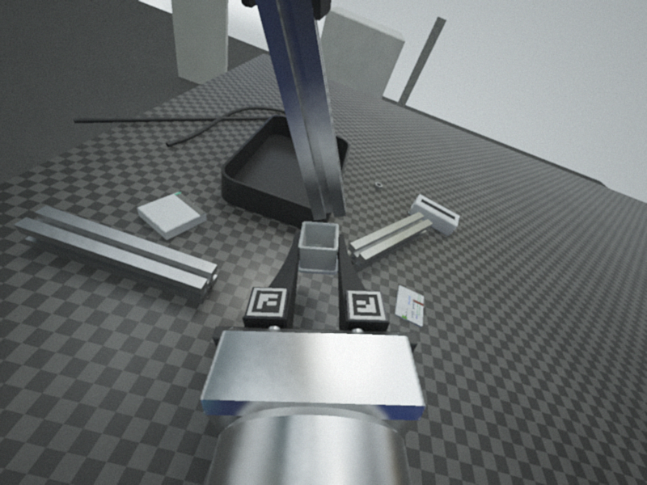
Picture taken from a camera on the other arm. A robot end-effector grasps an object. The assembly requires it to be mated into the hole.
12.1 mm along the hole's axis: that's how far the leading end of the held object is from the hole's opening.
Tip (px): [330, 208]
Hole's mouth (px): [319, 234]
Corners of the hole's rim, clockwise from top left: [305, 223], [335, 225], [334, 247], [301, 245]
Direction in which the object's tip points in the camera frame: [0.19, 0.73, 0.66]
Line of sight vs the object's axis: 55°
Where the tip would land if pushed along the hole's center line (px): [329, 222]
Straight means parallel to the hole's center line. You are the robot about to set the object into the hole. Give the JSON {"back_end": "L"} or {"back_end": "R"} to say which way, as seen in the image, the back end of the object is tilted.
{"back_end": "L"}
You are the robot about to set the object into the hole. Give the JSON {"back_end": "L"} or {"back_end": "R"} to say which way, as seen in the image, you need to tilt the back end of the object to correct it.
{"back_end": "R"}
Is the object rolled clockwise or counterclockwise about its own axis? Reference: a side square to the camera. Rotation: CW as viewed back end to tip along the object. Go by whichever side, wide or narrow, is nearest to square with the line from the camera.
Clockwise
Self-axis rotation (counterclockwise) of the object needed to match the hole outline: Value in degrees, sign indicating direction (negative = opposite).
-2
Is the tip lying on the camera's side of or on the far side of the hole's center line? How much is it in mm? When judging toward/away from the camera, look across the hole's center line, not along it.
12.3 mm to the far side
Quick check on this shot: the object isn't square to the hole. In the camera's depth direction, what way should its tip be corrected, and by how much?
Away from the camera, 4°
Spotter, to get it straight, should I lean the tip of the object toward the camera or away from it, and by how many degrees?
Away from the camera, 4°
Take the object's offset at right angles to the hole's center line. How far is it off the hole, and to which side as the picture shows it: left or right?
6.1 mm to the right
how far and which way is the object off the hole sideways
6.1 mm right
